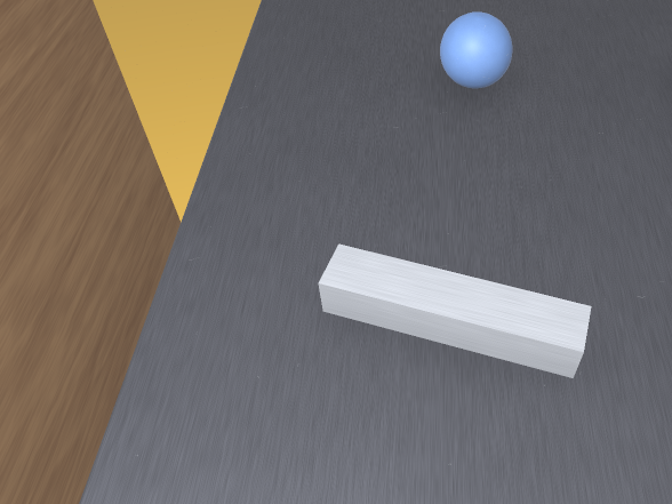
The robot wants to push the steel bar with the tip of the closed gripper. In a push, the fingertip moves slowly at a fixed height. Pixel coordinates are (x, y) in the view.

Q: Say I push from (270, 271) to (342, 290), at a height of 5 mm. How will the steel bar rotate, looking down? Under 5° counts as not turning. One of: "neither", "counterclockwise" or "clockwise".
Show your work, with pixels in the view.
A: In the view, it goes mostly right.
The center of mass is at (452, 308). Projected to the push's height, it's at (451, 318).
The push's line passes through the center of mass.
Pushing right, through the center of mass, slides it with almost no turn.
Answer: neither
